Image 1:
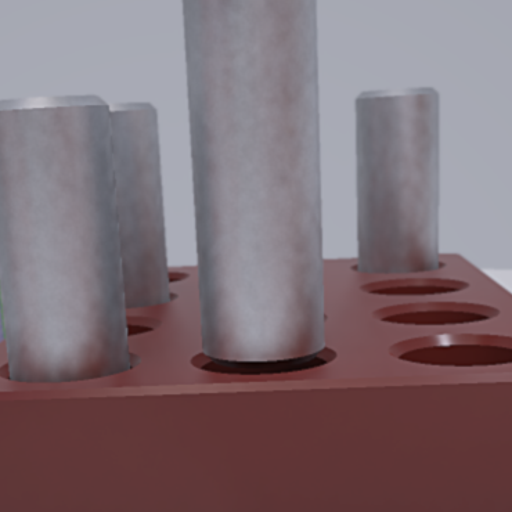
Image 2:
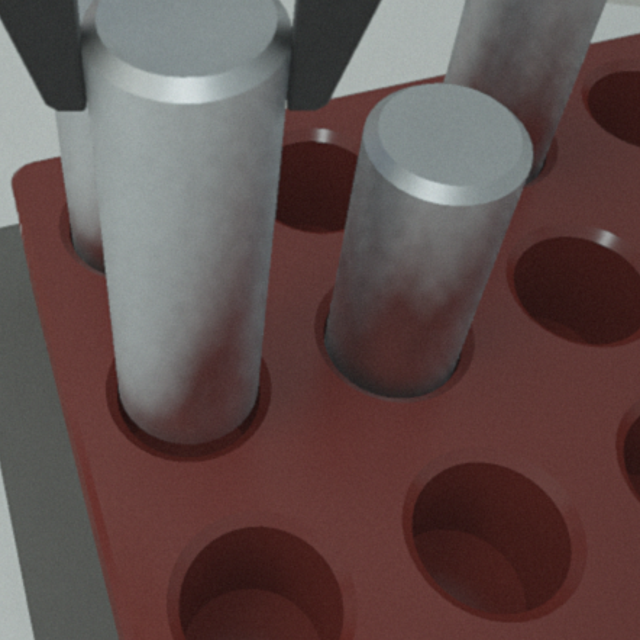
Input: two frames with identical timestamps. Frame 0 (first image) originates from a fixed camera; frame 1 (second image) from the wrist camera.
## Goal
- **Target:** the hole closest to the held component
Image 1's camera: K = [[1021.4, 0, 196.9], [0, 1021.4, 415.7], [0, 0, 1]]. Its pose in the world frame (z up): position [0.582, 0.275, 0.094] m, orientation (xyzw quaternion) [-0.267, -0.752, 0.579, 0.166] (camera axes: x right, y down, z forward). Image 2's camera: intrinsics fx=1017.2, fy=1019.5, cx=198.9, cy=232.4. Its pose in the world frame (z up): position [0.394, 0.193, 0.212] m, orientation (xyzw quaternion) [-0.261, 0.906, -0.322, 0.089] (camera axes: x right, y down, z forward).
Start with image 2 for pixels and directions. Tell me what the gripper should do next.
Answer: It's lined up and straight, so push it straight in.
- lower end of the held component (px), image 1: (263, 356)
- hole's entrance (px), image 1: (263, 357)
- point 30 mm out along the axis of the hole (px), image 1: (257, 213)
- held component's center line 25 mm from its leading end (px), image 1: (258, 237)
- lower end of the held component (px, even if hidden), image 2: (188, 386)
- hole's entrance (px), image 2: (188, 386)
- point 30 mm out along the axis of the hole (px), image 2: (188, 292)
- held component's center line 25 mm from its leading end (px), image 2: (188, 309)
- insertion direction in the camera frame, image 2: [-0.01, 0.63, 0.78]
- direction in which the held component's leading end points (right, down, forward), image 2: [-0.01, 0.63, 0.78]
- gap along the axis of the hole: 0.2 mm
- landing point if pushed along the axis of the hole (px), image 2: (188, 386)
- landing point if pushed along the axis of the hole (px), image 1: (263, 357)
